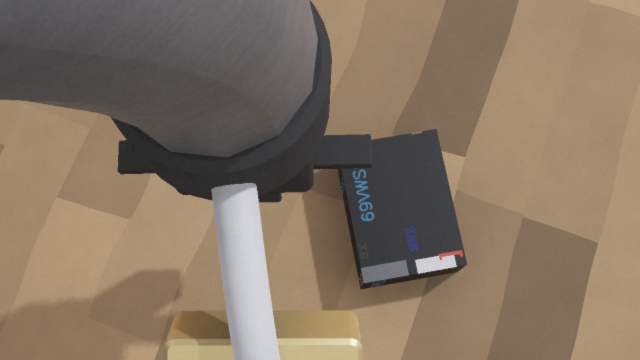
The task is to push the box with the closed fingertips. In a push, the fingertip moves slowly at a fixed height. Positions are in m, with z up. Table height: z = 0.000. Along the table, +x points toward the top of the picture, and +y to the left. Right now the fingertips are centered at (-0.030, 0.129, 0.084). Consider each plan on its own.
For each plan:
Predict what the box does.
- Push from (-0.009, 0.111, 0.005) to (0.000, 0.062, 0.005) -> It slides, and turns clockwise by about 35° (seen from above).
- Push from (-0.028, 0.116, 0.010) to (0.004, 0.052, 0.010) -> It slides, and turns clockwise by about 45° (seen from above).
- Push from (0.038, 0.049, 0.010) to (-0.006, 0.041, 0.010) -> It slides, and turns clockwise by about 15° (seen from above).
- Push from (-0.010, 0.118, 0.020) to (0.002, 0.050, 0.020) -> It slides, and turns clockwise by about 45° (seen from above).
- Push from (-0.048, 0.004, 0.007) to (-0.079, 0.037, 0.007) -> It slides, and turns clockwise by about 35° (seen from above).
